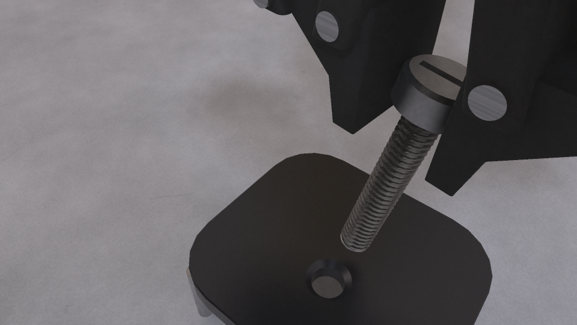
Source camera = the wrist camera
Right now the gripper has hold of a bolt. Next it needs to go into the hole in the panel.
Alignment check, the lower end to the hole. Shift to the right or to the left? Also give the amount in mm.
Left, 4.3 mm
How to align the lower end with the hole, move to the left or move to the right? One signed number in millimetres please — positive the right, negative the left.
-4.3
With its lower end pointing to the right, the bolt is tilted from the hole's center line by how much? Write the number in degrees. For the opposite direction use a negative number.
-10
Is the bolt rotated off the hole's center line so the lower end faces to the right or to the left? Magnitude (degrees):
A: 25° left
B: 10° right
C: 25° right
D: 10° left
D
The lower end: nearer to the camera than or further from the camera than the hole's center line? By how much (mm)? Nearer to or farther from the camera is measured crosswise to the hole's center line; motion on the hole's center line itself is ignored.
Further, 8.1 mm
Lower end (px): [354, 239]
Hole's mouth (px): [328, 279]
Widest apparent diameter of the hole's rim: 34 px
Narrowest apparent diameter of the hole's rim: 30 px
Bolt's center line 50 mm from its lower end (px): [447, 77]
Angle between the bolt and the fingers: 12°
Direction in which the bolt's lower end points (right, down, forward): [-0.20, 0.68, 0.70]
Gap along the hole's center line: 8.2 mm
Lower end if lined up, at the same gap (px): [331, 262]
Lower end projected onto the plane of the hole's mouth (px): [350, 257]
